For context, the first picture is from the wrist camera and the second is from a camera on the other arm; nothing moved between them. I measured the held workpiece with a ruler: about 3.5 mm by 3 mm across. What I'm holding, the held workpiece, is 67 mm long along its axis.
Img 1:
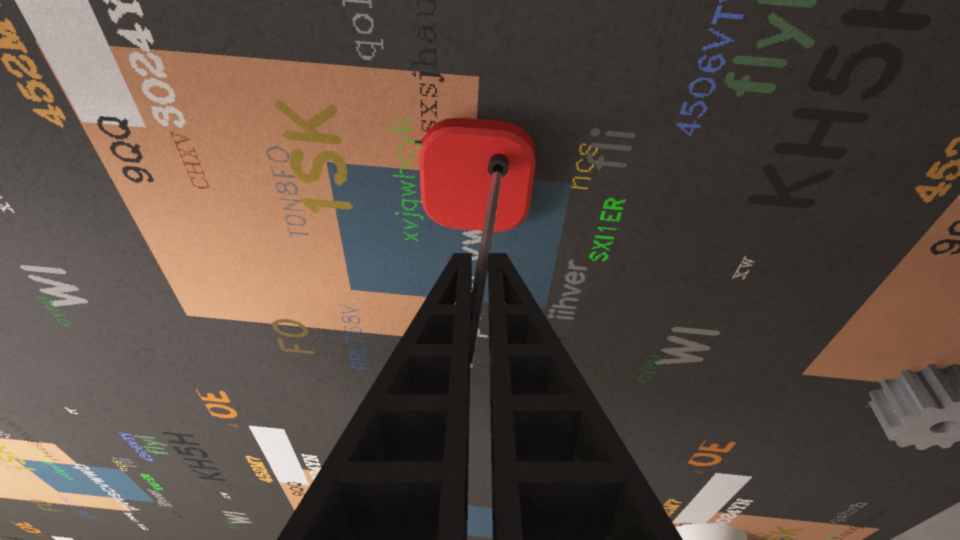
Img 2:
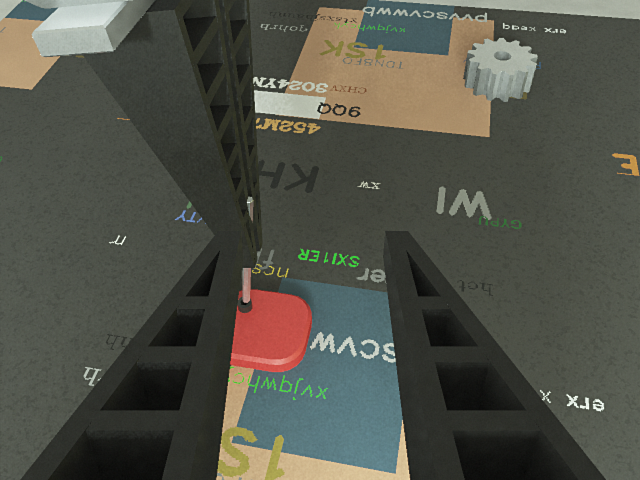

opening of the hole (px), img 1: (497, 169)
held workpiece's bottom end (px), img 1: (497, 175)
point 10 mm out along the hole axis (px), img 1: (496, 187)
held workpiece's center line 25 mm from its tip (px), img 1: (487, 233)
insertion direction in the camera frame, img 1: [0.08, -0.69, 0.72]
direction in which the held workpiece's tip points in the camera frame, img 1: [0.13, -0.78, 0.61]
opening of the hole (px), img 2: (244, 302)
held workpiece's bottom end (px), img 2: (246, 299)
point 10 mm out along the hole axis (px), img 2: (241, 288)
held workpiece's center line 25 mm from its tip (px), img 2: (246, 267)
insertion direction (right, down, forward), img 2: [0.03, 0.66, 0.75]
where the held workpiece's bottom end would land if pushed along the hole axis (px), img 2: (246, 302)
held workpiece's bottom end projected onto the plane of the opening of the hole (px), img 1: (497, 171)
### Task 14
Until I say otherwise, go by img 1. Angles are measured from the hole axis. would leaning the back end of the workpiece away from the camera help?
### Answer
no
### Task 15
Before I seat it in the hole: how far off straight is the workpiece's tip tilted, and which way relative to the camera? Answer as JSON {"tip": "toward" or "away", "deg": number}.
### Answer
{"tip": "toward", "deg": 8.0}
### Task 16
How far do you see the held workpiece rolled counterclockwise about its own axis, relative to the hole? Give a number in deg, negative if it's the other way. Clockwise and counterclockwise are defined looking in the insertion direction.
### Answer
2.4
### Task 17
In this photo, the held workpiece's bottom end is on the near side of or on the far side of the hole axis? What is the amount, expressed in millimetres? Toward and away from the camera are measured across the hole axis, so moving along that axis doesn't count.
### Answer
1 mm to the far side
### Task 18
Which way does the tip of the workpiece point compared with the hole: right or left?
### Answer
Right
